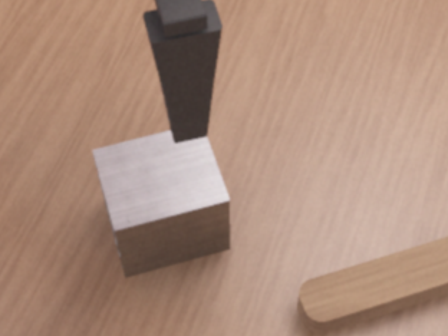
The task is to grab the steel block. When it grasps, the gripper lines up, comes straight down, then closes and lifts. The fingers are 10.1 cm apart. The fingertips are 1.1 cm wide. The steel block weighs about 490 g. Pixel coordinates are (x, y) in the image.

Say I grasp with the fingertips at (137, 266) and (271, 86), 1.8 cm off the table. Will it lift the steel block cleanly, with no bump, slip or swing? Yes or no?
No
